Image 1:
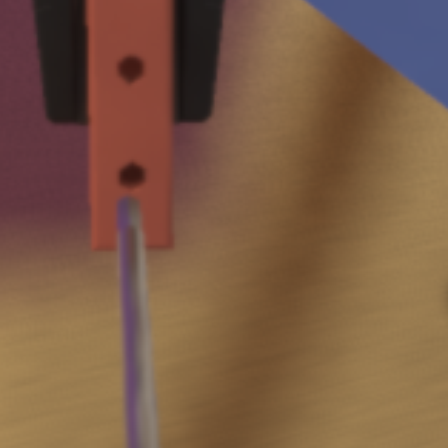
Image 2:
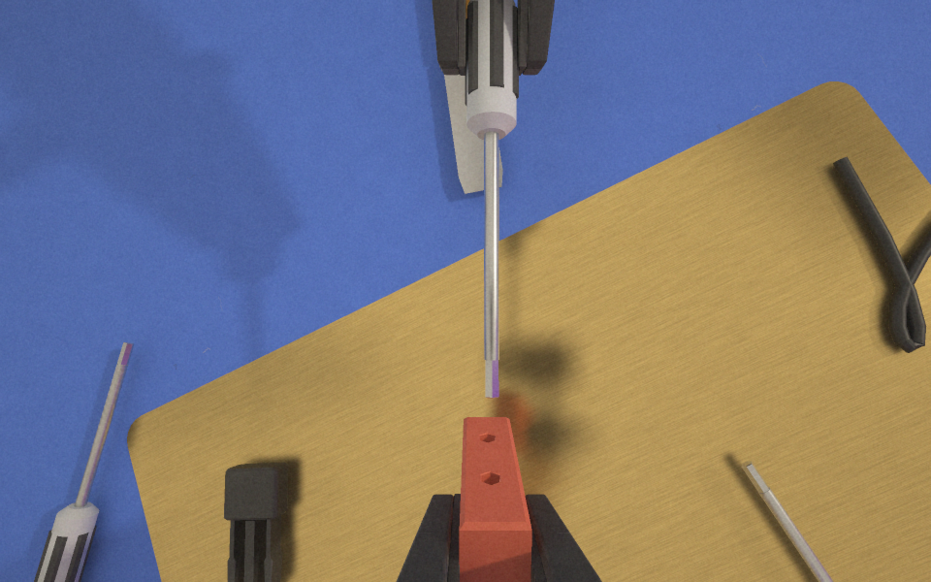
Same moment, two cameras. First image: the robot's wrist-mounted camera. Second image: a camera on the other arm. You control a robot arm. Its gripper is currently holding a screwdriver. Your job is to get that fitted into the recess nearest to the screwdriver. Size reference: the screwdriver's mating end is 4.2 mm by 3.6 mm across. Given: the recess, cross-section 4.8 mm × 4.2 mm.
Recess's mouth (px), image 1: [132, 176]
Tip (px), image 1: [128, 205]
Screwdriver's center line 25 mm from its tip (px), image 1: [133, 293]
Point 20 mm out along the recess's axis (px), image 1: [137, 209]
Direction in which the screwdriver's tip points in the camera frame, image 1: [0.00, -0.37, 0.93]
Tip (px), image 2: [491, 397]
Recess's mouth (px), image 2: [487, 437]
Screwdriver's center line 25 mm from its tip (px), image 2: [491, 304]
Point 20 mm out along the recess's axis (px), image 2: [488, 366]
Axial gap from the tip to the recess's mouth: 10.6 mm
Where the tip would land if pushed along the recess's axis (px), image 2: [491, 433]
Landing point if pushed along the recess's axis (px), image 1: [126, 188]
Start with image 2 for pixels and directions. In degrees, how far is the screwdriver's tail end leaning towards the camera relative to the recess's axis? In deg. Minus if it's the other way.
-13
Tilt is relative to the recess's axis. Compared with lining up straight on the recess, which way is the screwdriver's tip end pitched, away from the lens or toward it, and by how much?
Toward the lens, 13°
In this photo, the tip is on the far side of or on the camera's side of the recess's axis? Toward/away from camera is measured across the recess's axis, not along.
Far side
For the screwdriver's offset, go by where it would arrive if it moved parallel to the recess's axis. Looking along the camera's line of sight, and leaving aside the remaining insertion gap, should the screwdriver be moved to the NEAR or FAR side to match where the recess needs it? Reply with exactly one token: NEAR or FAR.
NEAR
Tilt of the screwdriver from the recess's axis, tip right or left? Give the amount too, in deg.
0°
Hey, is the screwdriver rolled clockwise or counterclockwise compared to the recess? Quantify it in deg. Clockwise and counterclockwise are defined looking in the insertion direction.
Unclear from this view: somewhere between 19° clockwise and 8° counterclockwise. A closer look or another angle would help.
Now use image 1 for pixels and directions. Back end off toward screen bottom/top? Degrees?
Toward screen bottom, 13°
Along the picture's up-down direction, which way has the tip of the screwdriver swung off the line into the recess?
Upward
